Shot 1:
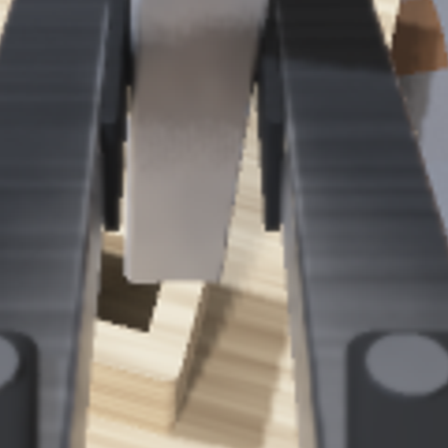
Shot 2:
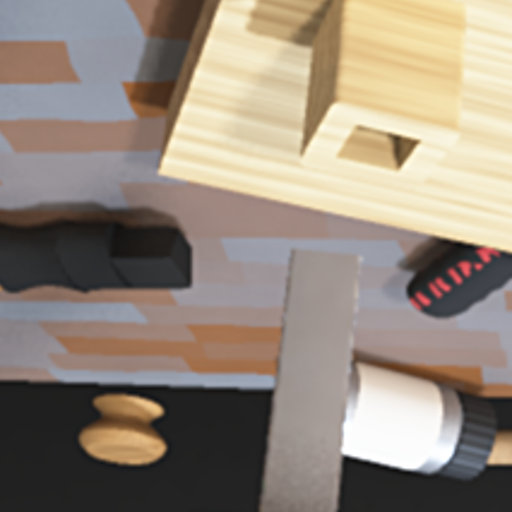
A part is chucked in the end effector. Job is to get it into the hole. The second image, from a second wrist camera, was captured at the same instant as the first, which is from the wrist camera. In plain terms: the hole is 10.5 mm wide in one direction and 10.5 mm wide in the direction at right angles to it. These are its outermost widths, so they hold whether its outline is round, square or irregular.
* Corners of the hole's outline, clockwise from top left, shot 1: (87, 226), (171, 249), (147, 333), (60, 309)
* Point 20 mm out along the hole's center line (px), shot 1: (115, 213)
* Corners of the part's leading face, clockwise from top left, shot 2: (290, 248), (361, 255), (358, 284), (291, 278)
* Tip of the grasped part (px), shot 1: (173, 236)
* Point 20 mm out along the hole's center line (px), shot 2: (367, 266)
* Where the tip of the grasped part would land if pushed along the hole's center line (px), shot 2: (338, 133)
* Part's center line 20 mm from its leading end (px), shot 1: (180, 157)
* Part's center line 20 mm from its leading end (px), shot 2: (311, 397)
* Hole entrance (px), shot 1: (116, 279)
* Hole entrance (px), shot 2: (377, 148)
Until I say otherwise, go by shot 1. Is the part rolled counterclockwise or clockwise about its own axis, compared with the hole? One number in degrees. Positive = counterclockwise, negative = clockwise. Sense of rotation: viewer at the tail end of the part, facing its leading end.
16
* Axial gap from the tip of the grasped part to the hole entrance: 22 mm
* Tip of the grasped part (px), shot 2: (325, 267)
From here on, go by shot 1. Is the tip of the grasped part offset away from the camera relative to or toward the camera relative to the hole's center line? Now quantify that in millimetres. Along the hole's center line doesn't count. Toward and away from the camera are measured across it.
3 mm toward
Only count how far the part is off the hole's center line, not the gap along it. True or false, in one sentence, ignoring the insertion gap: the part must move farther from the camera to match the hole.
True, it must move farther from the camera.
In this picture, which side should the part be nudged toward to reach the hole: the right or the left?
It should be nudged toward the left.
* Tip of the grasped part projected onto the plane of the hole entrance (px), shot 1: (168, 307)
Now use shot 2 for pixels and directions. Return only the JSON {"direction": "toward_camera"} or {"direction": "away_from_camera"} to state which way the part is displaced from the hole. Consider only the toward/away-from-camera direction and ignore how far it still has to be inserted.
{"direction": "toward_camera"}
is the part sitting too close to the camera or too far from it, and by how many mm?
too close to the camera, 3 mm
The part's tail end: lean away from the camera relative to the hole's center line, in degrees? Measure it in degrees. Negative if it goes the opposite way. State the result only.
0
